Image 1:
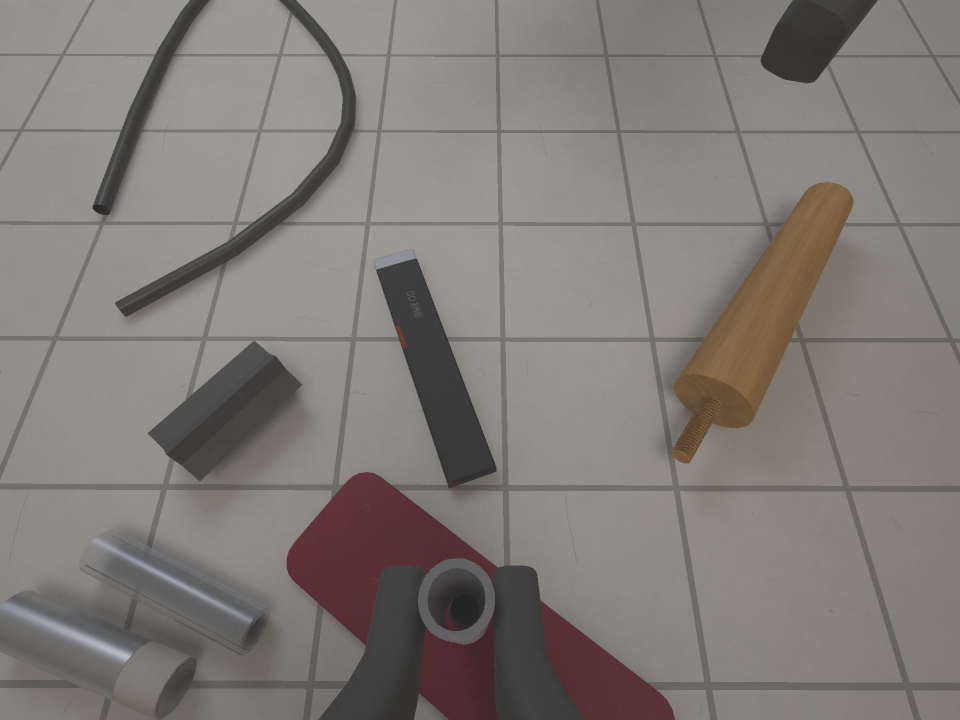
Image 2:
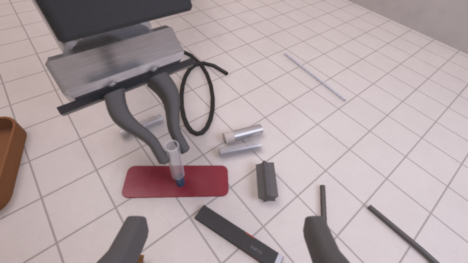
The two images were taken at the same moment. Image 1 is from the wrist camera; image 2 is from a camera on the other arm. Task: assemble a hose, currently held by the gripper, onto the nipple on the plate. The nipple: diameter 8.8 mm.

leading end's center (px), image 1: (464, 615)
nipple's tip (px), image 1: (464, 609)
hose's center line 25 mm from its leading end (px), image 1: (461, 609)
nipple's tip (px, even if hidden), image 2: (179, 175)
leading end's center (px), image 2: (178, 174)
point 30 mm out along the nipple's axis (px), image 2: (175, 160)
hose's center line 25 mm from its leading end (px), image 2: (175, 161)
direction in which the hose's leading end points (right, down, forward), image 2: [-0.08, 0.62, 0.78]
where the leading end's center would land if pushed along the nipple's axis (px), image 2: (178, 174)
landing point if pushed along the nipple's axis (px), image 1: (464, 615)
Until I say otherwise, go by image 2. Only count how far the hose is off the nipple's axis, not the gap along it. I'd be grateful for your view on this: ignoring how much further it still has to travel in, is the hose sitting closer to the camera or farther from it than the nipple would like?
farther
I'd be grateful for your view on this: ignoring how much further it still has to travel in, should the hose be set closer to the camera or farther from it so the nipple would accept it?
closer
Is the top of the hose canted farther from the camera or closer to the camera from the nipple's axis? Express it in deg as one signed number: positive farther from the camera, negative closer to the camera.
0
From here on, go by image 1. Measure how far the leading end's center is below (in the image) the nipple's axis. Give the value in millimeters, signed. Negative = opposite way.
1.5
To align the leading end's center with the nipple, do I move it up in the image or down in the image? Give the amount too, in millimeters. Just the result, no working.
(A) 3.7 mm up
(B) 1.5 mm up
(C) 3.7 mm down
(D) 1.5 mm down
B
